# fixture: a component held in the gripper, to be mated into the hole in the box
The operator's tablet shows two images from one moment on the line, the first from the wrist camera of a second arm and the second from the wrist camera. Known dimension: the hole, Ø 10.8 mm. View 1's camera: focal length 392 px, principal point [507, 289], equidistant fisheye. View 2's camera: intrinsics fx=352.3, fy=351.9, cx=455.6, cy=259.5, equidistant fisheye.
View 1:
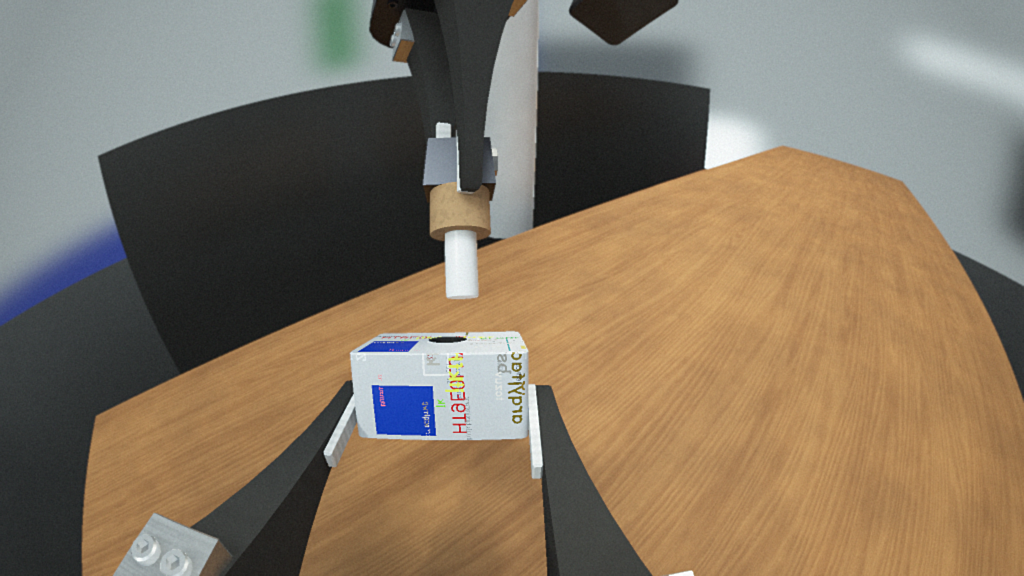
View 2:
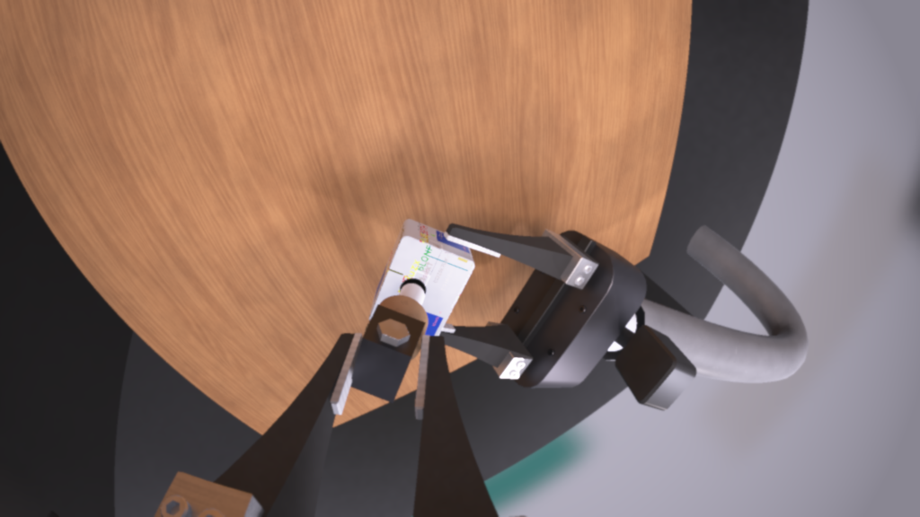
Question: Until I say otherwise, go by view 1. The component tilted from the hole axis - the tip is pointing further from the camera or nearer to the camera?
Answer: nearer
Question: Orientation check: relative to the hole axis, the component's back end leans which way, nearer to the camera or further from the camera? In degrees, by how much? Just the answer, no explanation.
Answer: further, 10°
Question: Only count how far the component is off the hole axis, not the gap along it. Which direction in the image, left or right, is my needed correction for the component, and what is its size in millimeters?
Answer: Left, 5.0 mm
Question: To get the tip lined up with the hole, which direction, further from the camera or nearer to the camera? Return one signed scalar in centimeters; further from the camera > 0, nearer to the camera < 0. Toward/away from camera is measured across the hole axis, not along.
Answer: -0.12
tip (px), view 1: [462, 297]
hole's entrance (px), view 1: [447, 339]
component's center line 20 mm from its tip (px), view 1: [460, 233]
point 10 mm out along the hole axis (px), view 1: [446, 306]
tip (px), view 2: [412, 294]
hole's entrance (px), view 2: [412, 289]
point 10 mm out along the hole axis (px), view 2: [412, 301]
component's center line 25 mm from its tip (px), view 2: [398, 326]
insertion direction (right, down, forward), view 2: [-0.08, -0.41, 0.91]
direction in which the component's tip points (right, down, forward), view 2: [0.09, -0.36, 0.93]
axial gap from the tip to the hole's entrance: 1.27 cm
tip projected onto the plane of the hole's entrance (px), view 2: [413, 279]
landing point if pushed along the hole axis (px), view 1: [463, 338]
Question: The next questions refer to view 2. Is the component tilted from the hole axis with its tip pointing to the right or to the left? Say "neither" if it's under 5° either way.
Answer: right
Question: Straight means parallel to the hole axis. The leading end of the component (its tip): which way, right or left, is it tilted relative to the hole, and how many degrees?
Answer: Right, 10°
